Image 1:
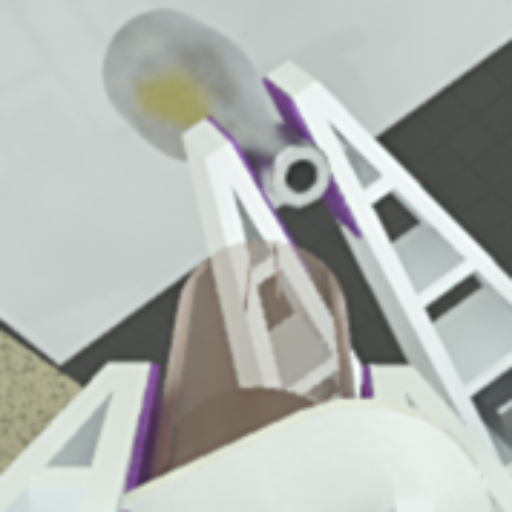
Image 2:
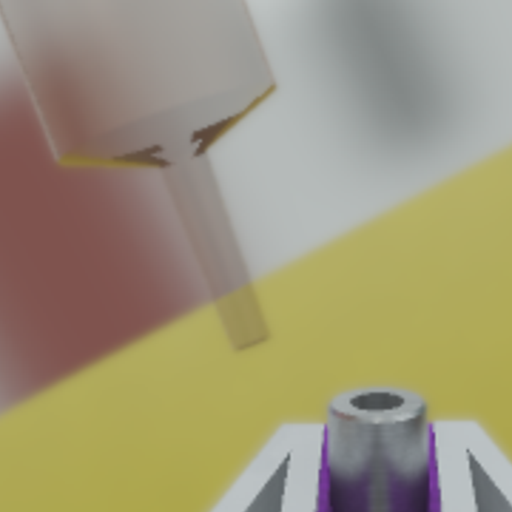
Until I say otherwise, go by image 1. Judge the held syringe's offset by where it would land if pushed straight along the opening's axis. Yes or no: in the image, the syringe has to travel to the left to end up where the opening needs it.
No
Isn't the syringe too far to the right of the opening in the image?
No
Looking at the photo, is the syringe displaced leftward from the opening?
Yes
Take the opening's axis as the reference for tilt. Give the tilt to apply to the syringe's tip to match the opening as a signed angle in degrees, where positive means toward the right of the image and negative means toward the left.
-21°
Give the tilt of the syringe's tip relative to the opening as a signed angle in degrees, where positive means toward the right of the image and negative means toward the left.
+21°
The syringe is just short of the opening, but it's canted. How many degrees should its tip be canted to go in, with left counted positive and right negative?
+21°
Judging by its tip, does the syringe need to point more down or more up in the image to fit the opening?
down
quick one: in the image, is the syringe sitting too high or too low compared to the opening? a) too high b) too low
b
